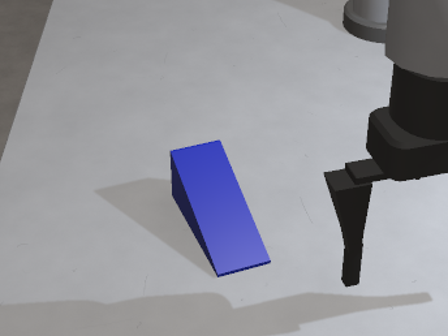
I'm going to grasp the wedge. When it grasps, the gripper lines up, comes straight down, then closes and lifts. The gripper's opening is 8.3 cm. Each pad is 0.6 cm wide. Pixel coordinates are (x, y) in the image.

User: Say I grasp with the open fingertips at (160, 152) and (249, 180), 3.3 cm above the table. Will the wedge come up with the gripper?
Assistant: No.
